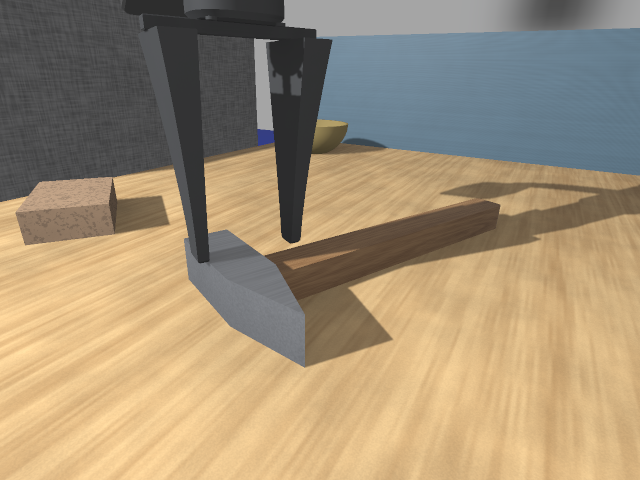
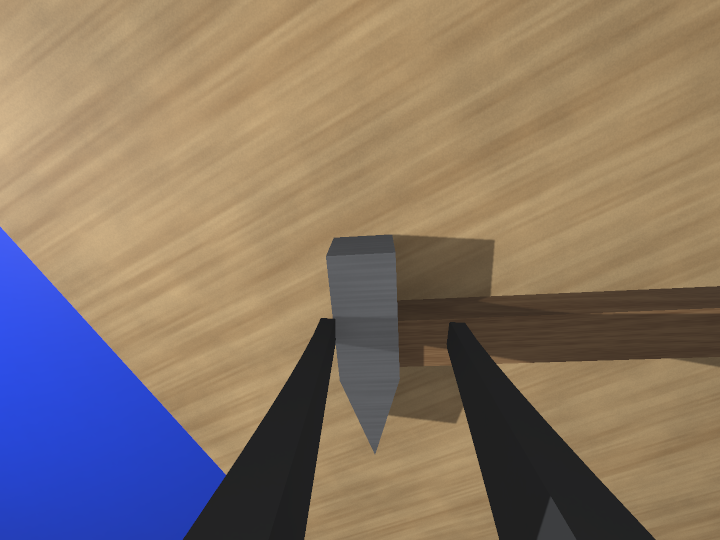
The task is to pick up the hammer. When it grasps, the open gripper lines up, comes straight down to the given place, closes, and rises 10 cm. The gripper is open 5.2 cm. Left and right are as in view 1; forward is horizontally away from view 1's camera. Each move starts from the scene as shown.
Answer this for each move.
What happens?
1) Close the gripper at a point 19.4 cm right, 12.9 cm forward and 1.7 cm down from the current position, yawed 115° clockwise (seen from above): It swings in the fingers, since they grip too far from its center of mass.
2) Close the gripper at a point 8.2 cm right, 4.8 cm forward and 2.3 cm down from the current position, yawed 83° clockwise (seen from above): It swings in the fingers, since they grip too far from its center of mass.
